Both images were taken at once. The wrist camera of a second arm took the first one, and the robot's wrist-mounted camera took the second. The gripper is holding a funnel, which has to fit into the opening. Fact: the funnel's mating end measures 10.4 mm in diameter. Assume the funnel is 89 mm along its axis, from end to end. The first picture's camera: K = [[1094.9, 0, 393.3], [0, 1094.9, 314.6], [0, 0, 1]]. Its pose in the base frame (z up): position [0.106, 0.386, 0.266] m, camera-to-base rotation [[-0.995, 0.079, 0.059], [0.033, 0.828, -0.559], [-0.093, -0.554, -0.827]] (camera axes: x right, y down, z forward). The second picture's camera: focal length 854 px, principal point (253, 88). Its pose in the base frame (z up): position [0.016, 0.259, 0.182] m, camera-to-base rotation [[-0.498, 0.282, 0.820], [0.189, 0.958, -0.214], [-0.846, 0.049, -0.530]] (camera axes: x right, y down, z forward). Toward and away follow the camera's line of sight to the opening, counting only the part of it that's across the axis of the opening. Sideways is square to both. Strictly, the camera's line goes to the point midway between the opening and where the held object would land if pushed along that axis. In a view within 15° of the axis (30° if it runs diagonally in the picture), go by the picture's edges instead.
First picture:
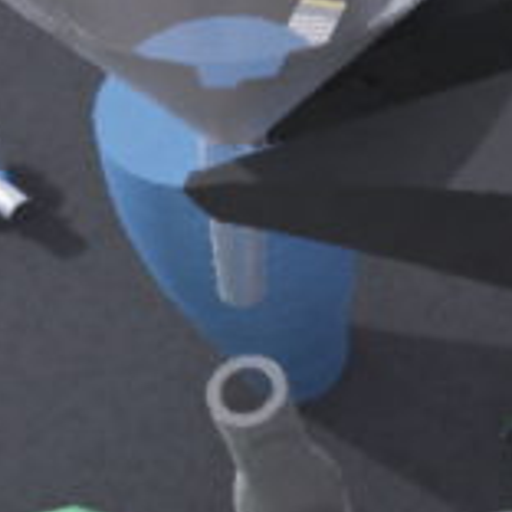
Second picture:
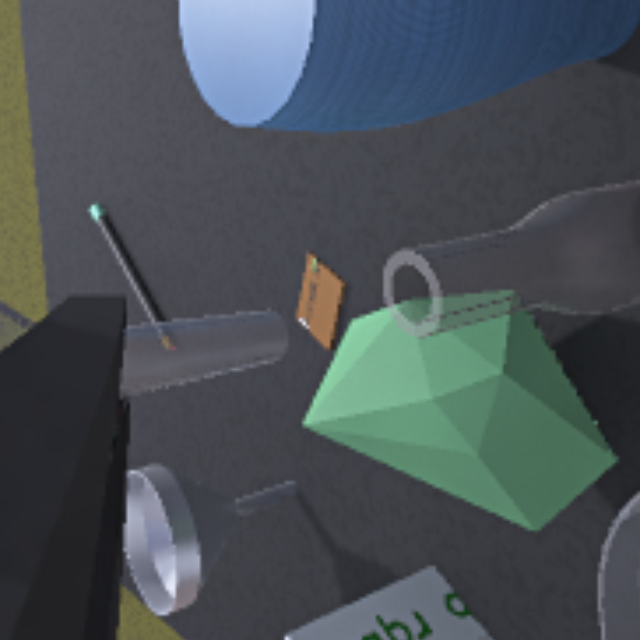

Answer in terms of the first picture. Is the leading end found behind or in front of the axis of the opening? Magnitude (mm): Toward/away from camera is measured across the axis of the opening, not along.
3.3 mm in front

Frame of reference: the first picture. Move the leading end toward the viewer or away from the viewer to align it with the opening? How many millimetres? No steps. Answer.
3.3 mm away

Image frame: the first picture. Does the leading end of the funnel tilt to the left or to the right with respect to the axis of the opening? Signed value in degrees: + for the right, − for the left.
-10.1

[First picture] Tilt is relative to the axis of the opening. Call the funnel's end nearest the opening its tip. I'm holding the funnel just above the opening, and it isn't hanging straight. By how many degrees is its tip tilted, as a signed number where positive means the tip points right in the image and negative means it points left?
-10.1°

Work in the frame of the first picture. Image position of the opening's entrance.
(246, 390)

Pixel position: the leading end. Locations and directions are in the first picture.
(242, 289)

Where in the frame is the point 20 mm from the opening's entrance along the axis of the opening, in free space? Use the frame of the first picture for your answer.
(225, 339)

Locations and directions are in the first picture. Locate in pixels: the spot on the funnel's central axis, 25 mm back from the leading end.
(236, 194)

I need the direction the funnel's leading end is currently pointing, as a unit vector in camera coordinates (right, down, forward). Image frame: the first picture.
[-0.07, 0.61, 0.79]

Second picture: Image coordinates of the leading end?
(271, 335)

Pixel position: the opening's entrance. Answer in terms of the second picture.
(411, 293)

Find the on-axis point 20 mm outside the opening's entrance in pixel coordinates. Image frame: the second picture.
(331, 312)

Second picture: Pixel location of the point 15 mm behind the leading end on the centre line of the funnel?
(200, 347)

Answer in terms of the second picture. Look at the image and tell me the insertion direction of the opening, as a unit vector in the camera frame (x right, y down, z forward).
[0.85, -0.05, 0.53]

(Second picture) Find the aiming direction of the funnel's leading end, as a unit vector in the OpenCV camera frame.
[0.76, 0.06, 0.64]

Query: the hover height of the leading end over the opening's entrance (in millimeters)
37.9

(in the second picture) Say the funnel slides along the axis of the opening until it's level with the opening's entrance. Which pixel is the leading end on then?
(435, 295)

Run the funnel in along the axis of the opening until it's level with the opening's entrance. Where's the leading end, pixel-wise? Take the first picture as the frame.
(279, 391)

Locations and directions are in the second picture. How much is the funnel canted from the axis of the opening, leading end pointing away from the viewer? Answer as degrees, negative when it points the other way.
9.7
